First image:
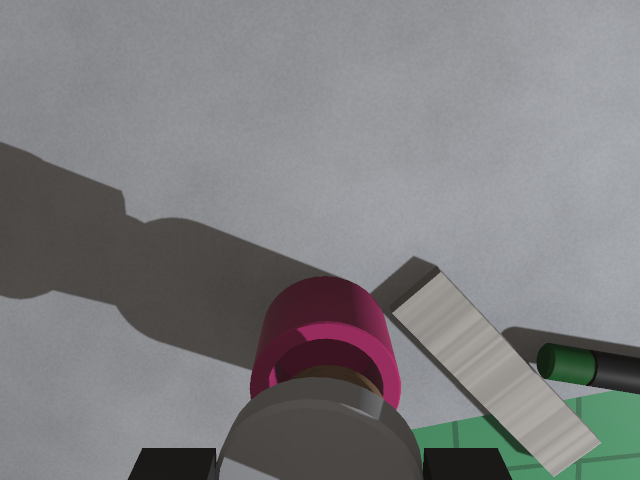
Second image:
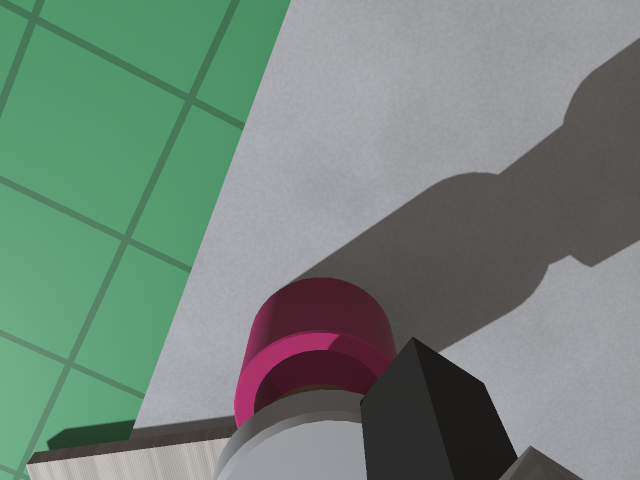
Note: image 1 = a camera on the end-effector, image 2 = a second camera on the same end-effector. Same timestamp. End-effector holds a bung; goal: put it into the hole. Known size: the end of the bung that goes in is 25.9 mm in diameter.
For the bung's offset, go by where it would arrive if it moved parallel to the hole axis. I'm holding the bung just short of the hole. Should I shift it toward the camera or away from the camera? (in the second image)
I should shift it toward the camera.
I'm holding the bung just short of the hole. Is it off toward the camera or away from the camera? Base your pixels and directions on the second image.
It's off away from the camera.
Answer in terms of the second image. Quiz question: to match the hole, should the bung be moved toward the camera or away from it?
Toward it
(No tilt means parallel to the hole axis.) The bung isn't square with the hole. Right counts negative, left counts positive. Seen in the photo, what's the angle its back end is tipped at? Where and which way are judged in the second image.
-4°
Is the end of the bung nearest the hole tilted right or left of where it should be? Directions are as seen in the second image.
left
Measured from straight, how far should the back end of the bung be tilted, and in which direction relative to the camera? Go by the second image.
6°, away from the camera
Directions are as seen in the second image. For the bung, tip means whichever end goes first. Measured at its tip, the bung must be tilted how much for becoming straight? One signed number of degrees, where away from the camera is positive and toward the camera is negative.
-6°
